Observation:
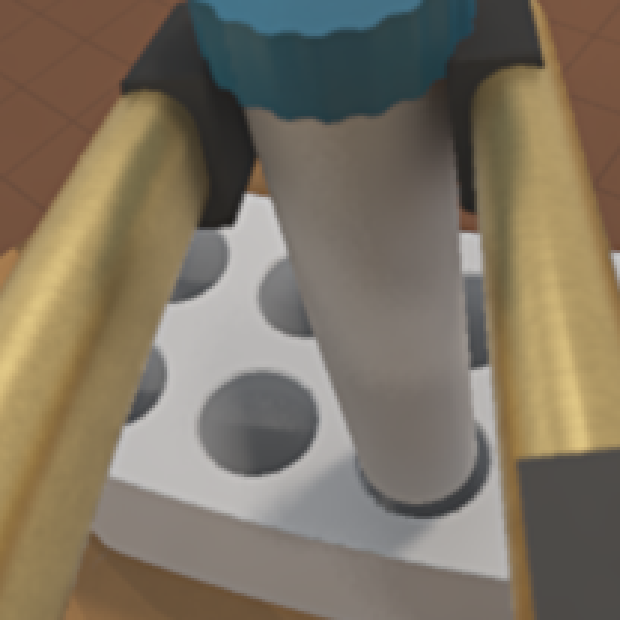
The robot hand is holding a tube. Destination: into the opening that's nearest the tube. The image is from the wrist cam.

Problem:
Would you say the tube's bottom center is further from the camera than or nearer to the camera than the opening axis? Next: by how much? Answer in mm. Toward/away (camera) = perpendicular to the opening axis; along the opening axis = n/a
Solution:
nearer, 1 mm

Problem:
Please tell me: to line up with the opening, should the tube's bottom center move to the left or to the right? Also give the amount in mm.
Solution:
right, 1 mm

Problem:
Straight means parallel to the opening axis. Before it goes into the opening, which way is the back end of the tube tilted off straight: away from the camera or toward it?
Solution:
The back end is tilted 6° toward the camera.

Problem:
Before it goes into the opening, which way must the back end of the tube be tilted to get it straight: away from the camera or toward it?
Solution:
The back end must be tilted 6° away from the camera.

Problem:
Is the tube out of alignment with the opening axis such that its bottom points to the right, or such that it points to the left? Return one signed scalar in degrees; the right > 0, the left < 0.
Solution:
0
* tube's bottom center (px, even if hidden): (417, 450)
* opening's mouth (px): (423, 459)
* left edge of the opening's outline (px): (359, 471)
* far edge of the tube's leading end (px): (406, 405)
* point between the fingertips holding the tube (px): (353, 59)
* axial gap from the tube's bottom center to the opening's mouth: 7 mm
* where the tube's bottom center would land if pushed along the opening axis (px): (421, 466)
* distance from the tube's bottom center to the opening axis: 2 mm
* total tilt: 6°
